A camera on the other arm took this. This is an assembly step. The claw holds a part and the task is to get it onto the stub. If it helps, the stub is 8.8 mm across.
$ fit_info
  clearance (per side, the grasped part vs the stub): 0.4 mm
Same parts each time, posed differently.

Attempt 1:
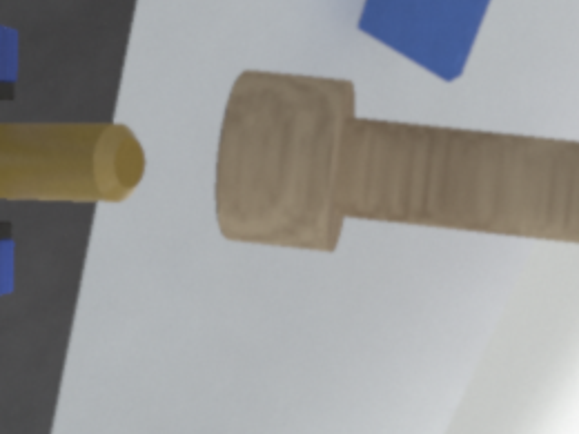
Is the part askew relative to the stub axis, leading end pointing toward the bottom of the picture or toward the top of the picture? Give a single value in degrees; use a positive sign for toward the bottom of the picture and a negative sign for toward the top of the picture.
-5.3
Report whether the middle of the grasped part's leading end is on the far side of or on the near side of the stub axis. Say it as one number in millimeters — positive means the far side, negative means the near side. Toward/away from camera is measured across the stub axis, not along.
3.4
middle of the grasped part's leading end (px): (236, 154)
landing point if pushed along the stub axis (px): (148, 153)
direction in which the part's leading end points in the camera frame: [-0.99, -0.11, 0.07]

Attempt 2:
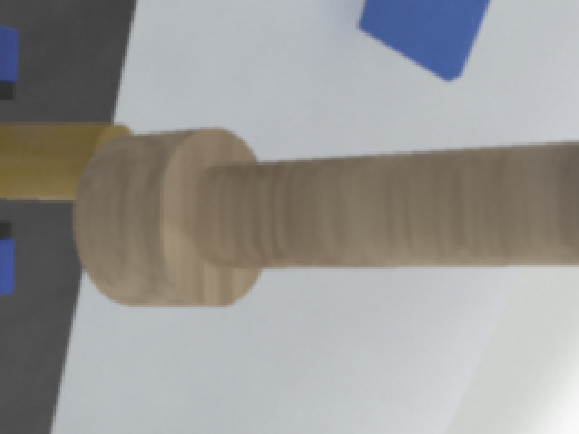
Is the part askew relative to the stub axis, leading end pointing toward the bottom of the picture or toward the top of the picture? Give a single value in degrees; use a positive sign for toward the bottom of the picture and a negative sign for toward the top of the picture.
3.7
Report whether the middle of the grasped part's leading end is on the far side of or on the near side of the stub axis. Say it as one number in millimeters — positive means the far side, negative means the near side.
-0.5
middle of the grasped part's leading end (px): (134, 220)
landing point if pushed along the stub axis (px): (125, 219)
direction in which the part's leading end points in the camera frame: [-0.87, 0.05, 0.48]

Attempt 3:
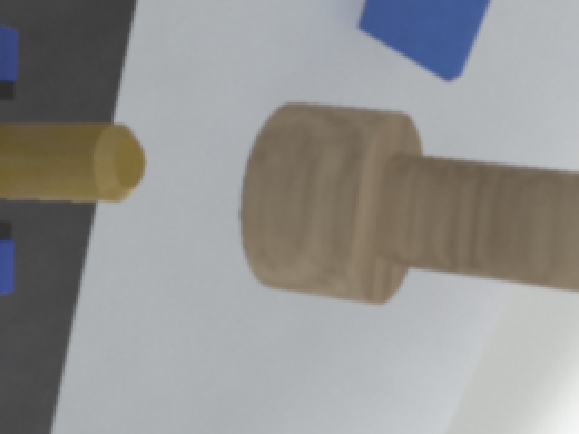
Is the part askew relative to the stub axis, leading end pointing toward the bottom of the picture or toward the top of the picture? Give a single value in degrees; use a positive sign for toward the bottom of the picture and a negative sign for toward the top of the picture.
-5.0
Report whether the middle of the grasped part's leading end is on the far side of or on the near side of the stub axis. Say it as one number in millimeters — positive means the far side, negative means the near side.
-3.4
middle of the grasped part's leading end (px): (283, 194)
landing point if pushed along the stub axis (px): (109, 189)
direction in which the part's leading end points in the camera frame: [-0.93, -0.10, 0.34]

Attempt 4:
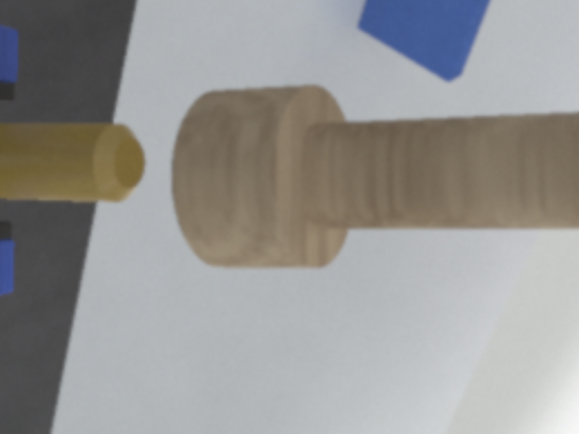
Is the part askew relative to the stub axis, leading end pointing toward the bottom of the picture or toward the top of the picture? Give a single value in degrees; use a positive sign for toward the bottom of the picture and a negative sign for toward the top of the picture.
2.3
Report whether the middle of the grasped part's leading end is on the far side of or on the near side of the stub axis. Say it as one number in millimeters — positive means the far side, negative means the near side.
-0.6
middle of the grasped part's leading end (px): (219, 178)
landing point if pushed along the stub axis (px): (126, 176)
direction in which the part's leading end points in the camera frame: [-0.93, 0.03, 0.37]
